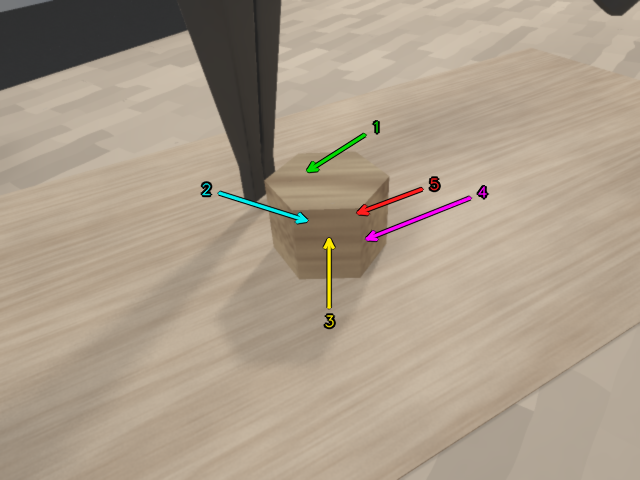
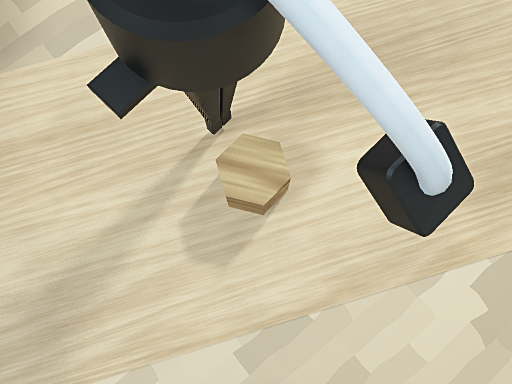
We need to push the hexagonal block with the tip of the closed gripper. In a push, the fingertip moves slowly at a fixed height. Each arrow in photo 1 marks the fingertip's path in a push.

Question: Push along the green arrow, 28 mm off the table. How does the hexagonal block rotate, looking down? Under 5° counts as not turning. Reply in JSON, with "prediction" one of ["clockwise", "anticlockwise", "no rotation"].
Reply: {"prediction": "anticlockwise"}

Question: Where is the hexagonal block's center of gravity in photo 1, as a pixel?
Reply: [328, 213]
